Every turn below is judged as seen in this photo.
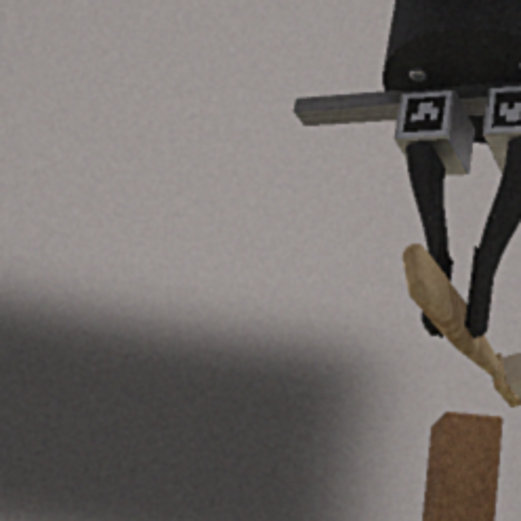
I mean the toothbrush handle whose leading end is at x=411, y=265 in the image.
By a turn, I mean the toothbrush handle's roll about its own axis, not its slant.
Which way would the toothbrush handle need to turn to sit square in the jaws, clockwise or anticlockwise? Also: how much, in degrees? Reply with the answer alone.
17° clockwise

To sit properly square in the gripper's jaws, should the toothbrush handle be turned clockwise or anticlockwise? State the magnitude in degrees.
17° clockwise
